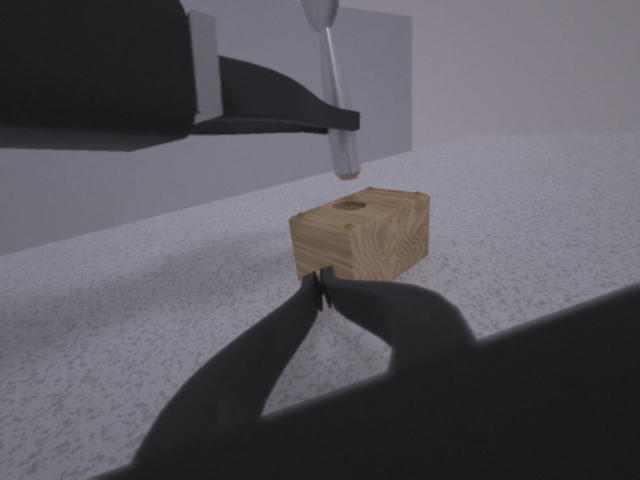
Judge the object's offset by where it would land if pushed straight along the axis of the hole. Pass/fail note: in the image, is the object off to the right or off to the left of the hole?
Off to the right
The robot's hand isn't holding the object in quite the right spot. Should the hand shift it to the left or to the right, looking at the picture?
It should shift it to the left.
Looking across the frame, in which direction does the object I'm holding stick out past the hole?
To the right.
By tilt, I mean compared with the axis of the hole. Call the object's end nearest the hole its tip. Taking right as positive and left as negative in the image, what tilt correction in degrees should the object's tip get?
-4°
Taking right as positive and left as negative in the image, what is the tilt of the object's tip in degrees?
4°
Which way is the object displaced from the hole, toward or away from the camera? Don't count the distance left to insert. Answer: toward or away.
toward
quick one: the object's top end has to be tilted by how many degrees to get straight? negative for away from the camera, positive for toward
+4°
